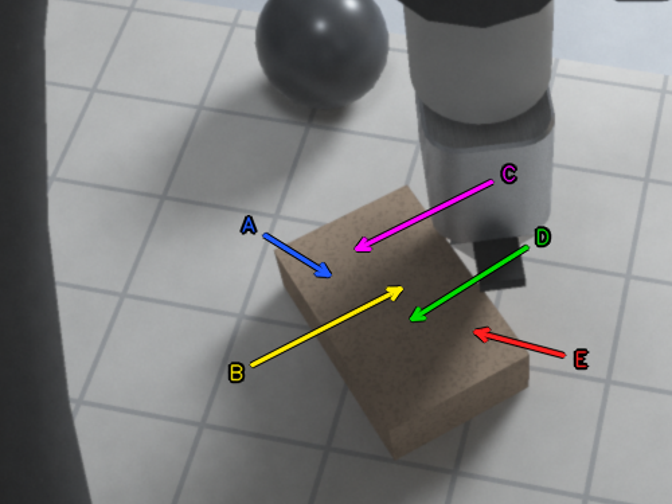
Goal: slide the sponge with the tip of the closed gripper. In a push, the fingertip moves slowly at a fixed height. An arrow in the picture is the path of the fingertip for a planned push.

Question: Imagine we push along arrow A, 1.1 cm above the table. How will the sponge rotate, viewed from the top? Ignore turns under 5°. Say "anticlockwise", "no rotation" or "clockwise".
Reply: no rotation
